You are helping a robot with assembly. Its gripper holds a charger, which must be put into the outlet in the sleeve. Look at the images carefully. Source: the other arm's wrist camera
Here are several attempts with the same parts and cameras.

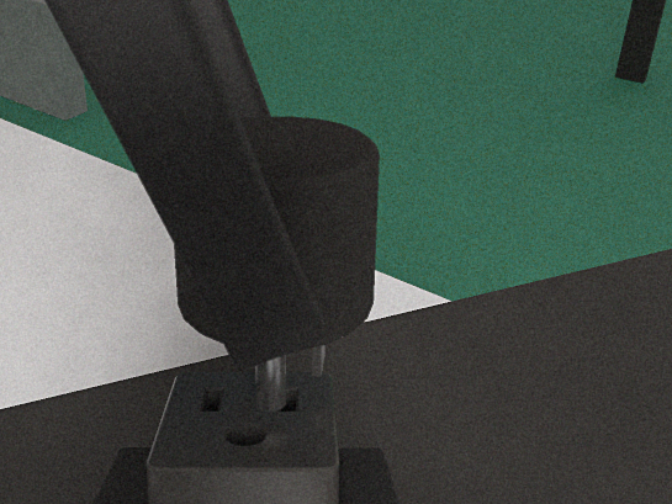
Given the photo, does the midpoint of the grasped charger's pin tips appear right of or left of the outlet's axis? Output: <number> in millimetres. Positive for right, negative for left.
4.8
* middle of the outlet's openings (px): (248, 414)
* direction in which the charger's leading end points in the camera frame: [0.00, 0.93, 0.37]

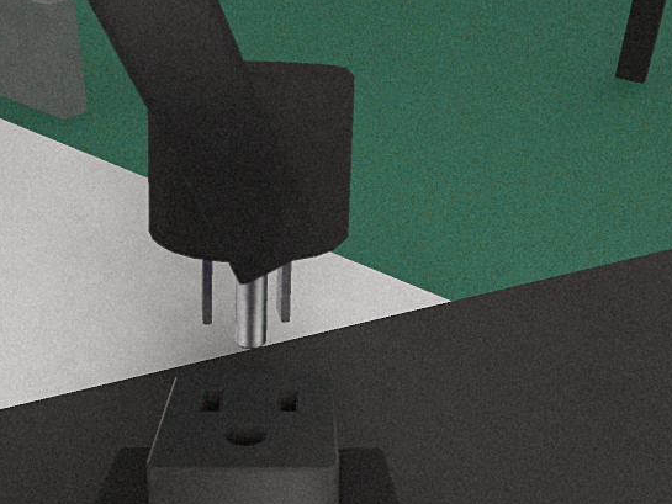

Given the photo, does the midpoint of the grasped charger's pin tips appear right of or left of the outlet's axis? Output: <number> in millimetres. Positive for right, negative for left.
0.1
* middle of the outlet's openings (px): (248, 414)
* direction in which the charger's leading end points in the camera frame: [-0.03, 0.98, 0.20]

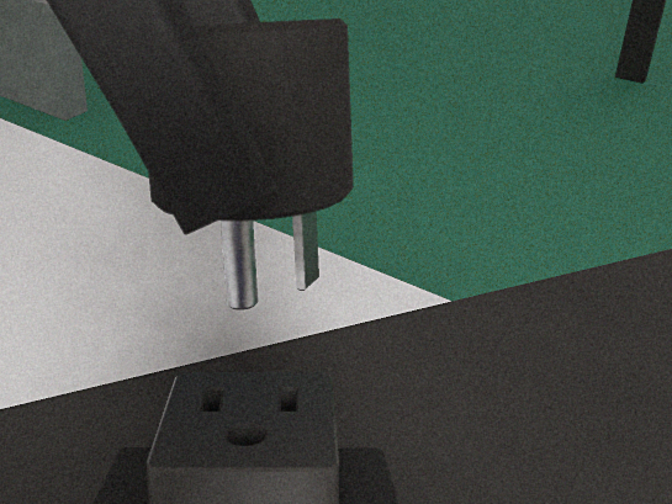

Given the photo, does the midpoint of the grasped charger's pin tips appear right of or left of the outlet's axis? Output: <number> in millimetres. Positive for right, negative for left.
2.1
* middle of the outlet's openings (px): (248, 414)
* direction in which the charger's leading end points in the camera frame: [0.05, 0.98, 0.20]

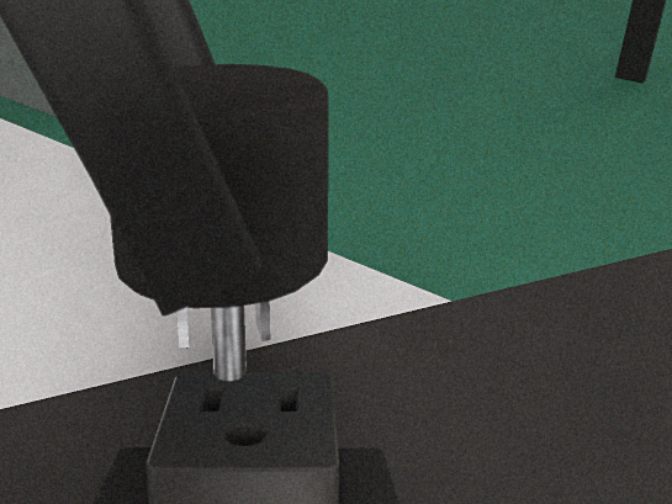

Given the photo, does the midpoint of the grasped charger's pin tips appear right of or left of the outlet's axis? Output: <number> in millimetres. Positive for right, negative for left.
-3.2
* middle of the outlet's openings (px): (248, 414)
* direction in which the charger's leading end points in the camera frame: [0.01, 0.94, 0.33]

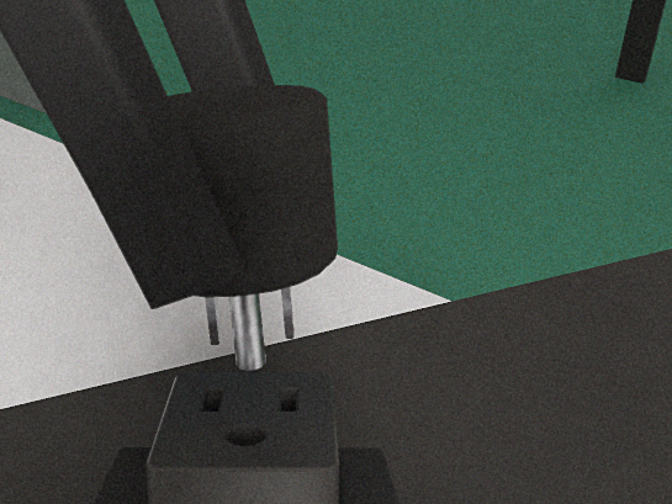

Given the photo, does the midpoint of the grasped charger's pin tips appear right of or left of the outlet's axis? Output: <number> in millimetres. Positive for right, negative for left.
0.9
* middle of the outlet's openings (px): (248, 414)
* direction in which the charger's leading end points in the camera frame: [0.08, 0.96, 0.25]

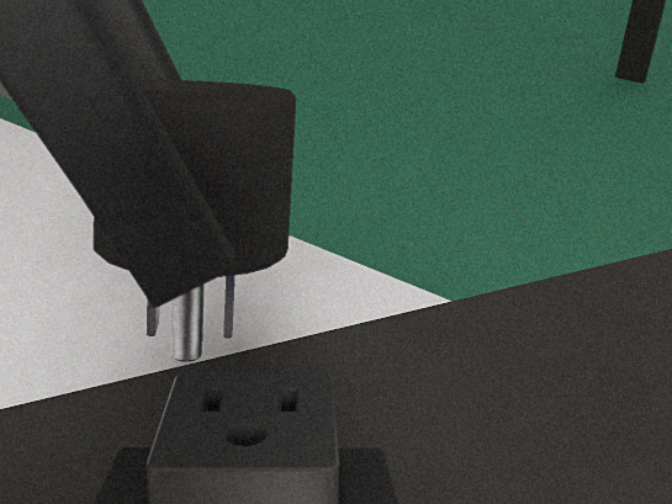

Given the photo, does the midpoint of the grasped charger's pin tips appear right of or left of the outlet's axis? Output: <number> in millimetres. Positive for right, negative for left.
-9.3
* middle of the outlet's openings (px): (248, 414)
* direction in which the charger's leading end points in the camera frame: [-0.05, 0.98, 0.17]

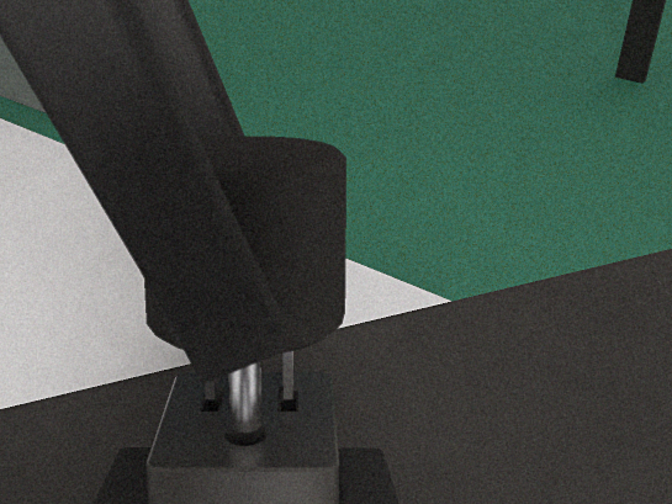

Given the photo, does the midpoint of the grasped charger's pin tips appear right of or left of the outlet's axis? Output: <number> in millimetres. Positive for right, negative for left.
0.0
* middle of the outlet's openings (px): (248, 414)
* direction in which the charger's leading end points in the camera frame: [0.01, 0.98, 0.22]

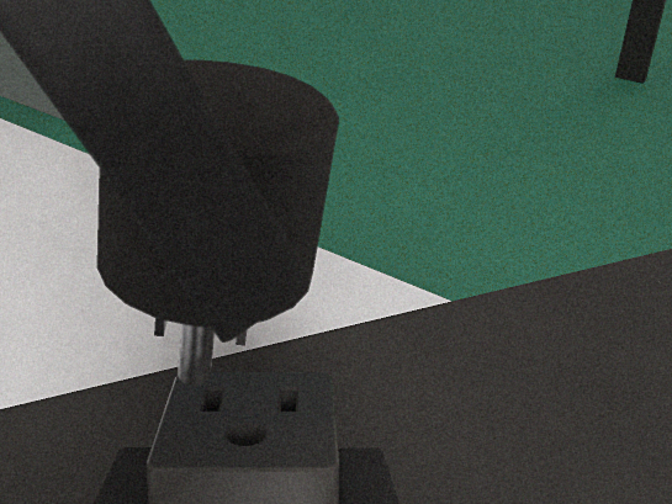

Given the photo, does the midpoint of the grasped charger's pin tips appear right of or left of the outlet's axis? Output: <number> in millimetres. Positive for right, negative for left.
-7.6
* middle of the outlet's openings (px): (248, 414)
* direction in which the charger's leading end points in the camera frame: [-0.13, 0.89, 0.44]
